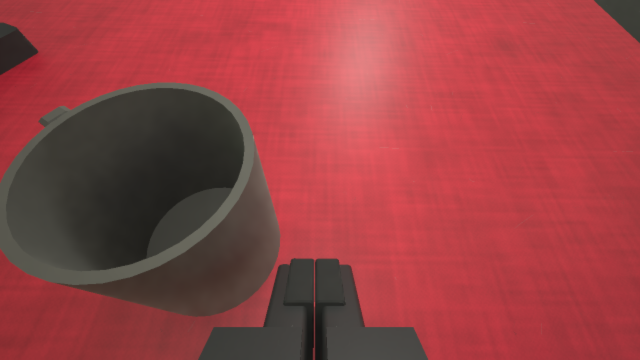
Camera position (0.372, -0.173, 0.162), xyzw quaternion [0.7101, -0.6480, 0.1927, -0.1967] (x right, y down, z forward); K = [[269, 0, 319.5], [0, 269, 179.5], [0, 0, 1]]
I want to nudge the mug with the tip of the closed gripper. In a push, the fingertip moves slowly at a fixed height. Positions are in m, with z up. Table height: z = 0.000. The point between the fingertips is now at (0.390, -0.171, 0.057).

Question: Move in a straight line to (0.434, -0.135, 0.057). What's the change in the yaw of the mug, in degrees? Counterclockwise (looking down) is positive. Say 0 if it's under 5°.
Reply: 17

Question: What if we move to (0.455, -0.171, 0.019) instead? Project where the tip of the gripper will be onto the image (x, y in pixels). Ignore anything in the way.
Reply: (324, 188)

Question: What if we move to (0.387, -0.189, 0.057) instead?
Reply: (363, 304)

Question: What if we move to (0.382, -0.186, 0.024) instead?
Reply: (345, 324)
